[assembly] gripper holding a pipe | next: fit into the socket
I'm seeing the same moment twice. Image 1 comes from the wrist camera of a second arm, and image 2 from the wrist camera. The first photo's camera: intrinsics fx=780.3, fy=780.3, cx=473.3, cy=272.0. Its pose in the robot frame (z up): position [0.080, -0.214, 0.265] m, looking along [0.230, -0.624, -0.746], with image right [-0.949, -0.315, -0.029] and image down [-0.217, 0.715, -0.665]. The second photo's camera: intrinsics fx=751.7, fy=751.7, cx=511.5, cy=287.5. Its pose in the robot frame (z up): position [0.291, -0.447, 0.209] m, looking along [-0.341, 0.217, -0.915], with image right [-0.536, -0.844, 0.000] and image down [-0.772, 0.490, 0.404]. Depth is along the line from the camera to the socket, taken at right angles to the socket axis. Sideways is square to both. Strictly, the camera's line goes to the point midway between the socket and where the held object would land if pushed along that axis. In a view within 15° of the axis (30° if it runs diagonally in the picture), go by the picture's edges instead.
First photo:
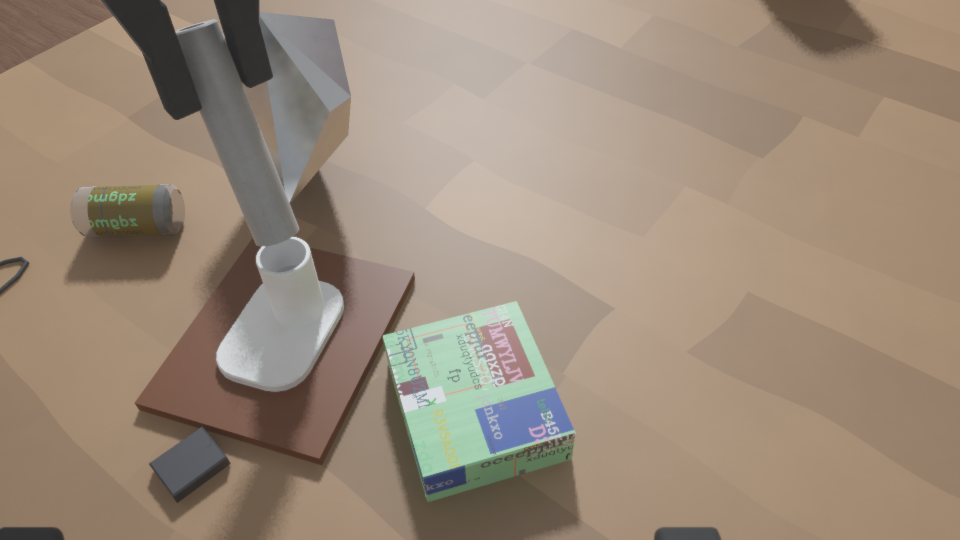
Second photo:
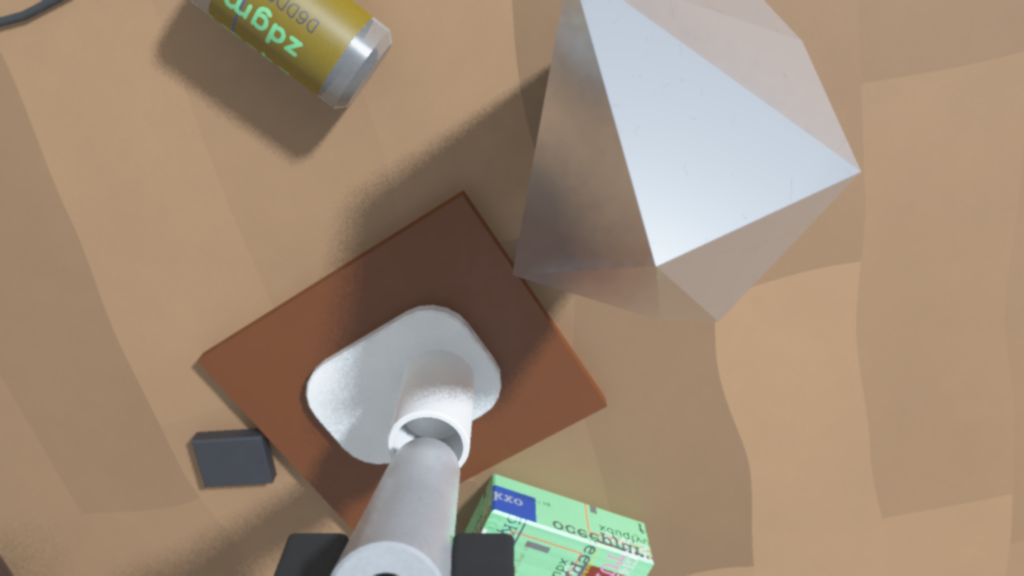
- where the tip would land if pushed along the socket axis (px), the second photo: (428, 446)
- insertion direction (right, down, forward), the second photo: [0.00, -0.40, 0.91]
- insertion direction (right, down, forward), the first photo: [0.03, 0.66, 0.75]
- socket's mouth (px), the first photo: (282, 255)
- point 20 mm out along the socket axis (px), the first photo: (270, 215)
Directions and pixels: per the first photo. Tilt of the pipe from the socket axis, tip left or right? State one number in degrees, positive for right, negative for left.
+5
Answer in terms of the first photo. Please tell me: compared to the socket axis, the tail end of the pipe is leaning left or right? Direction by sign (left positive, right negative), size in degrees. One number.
+5
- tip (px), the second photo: (424, 472)
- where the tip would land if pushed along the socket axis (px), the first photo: (283, 254)
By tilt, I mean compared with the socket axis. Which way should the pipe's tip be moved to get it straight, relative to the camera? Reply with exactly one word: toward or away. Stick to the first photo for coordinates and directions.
away
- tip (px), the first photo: (277, 235)
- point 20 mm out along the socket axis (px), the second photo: (418, 502)
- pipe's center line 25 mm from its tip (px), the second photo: (415, 502)
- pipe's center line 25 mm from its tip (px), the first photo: (250, 170)
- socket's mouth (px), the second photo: (428, 446)
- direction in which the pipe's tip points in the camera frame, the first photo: [0.25, 0.86, 0.44]
